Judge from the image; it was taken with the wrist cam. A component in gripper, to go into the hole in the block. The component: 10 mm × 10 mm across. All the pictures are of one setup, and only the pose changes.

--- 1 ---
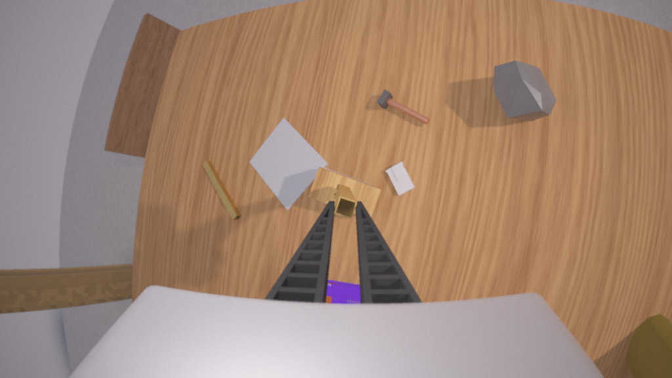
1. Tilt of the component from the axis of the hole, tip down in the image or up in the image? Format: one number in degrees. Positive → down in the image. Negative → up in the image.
0

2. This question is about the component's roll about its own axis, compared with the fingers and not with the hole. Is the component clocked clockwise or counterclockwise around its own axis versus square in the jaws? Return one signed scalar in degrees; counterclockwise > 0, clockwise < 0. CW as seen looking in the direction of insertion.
-18

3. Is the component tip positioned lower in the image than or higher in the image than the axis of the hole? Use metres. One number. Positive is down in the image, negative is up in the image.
-0.002

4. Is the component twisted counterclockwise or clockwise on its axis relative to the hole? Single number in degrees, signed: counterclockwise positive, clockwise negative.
2

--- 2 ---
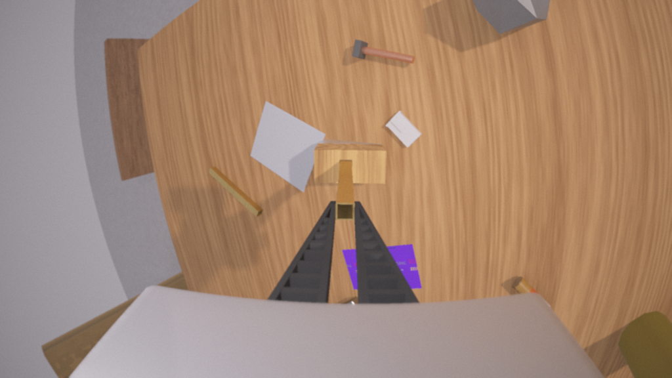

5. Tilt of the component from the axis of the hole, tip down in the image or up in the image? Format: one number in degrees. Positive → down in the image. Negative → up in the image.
0

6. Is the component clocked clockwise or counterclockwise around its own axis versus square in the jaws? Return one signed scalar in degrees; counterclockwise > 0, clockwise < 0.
0

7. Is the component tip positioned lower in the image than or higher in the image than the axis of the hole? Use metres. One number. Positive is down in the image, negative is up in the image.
0.000

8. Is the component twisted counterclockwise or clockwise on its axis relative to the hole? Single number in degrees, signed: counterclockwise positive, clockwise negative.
0

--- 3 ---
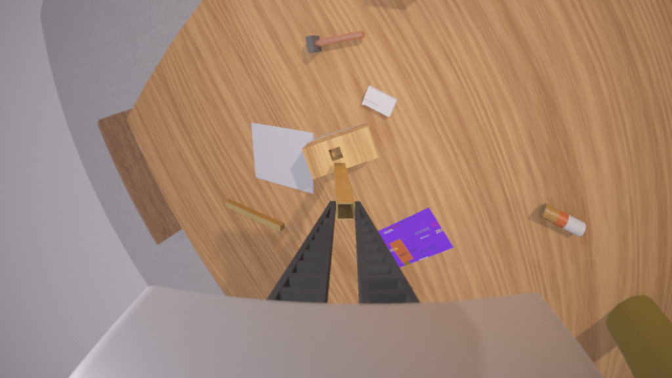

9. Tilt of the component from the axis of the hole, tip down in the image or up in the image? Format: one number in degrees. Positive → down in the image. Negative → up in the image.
1

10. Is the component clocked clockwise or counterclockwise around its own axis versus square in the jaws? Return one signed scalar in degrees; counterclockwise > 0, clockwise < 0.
1

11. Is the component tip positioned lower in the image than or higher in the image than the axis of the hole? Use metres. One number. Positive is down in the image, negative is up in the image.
0.010

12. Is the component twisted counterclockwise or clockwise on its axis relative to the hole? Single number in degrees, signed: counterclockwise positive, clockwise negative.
-19
